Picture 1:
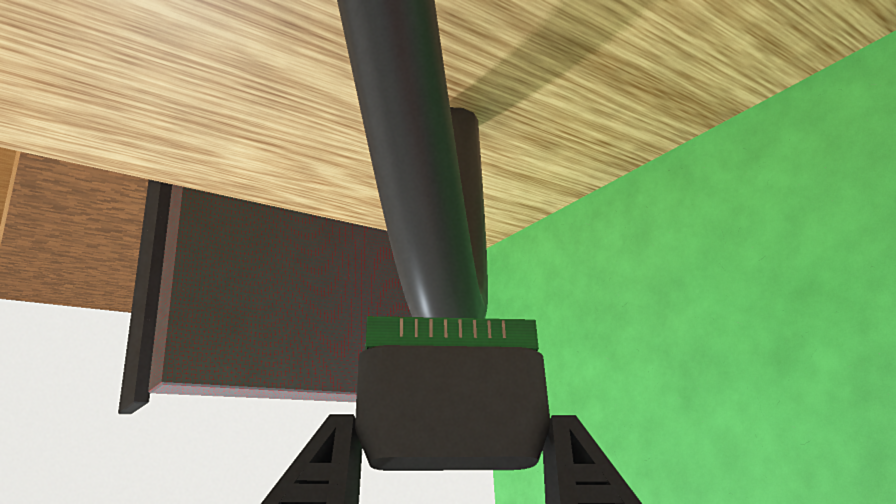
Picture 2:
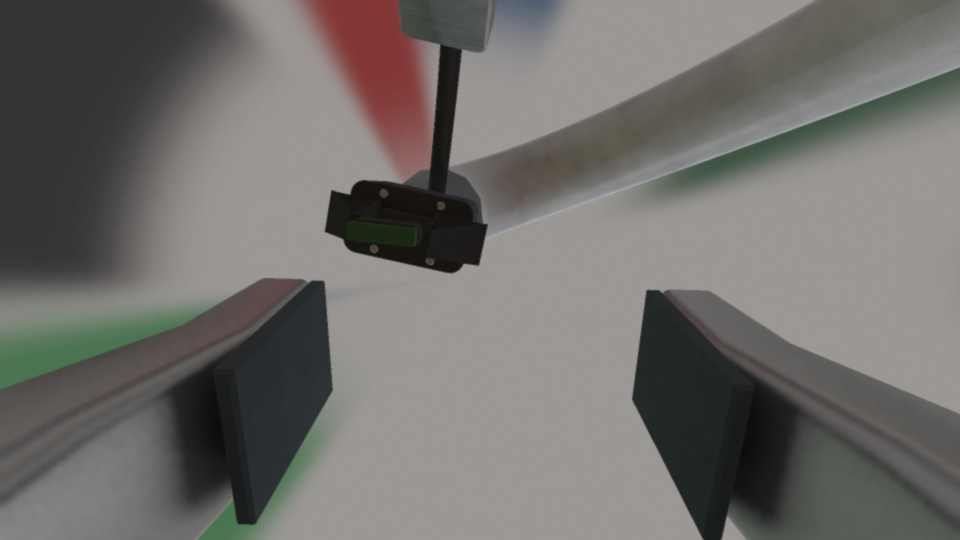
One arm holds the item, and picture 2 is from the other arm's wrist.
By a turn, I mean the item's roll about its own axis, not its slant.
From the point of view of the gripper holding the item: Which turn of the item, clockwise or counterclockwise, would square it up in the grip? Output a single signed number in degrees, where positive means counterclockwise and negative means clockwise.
6
